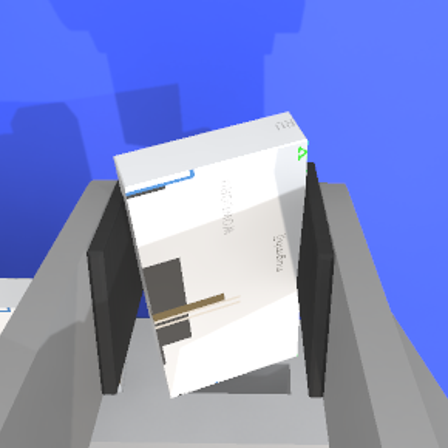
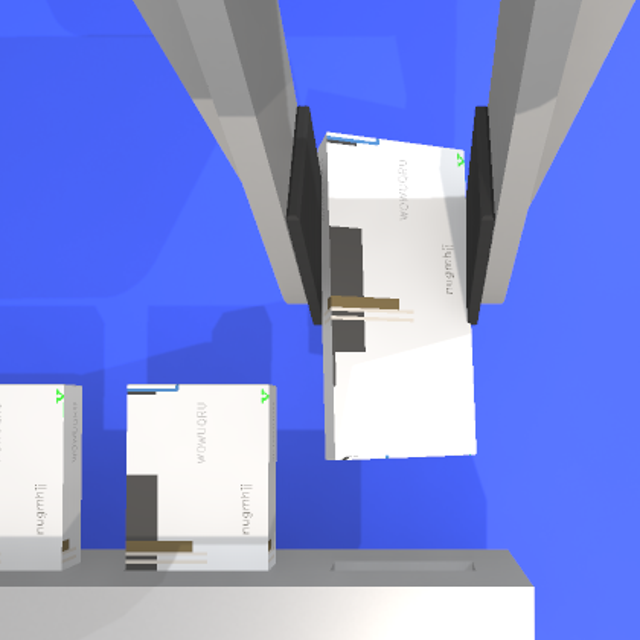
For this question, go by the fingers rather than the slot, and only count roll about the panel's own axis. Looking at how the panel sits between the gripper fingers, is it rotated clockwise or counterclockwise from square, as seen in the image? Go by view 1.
Counterclockwise
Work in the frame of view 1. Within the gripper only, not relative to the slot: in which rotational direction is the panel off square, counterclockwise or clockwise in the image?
Counterclockwise
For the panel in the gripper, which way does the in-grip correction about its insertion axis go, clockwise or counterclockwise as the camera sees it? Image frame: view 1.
clockwise
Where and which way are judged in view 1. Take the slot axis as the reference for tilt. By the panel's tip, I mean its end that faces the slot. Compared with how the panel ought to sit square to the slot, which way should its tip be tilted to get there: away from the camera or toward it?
Away from the camera
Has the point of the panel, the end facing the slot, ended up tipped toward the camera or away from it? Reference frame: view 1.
Toward the camera
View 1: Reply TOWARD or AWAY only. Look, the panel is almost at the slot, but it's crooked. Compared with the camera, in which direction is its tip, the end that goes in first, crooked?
TOWARD
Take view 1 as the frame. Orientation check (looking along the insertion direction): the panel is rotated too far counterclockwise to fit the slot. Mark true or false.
True
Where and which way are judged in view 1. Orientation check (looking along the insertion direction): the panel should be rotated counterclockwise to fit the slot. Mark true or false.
False
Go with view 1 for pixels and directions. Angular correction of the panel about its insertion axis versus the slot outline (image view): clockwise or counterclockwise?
clockwise
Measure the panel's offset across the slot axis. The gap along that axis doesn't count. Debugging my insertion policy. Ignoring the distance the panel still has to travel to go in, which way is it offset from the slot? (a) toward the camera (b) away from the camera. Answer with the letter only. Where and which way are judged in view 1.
a
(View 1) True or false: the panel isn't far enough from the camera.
True
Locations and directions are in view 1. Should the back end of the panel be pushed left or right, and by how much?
Right, 2°
